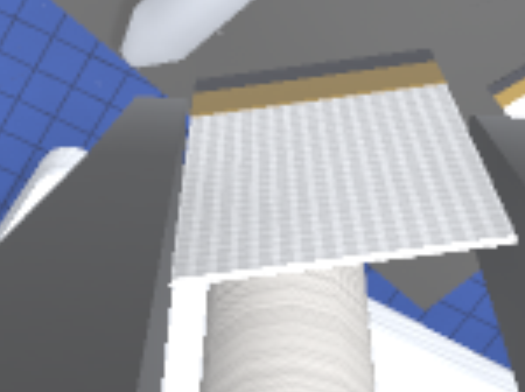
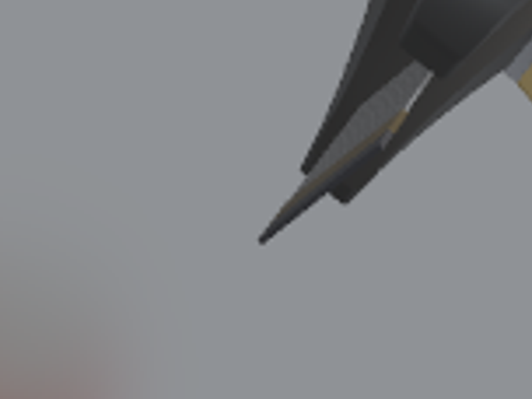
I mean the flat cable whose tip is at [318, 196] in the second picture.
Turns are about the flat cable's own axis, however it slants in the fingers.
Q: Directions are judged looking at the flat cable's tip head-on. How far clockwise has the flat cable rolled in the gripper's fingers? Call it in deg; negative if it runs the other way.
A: 11

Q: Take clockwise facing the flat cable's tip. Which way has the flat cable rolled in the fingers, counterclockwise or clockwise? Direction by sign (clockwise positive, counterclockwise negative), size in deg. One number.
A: 11

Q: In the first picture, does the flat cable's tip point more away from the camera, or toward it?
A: Away
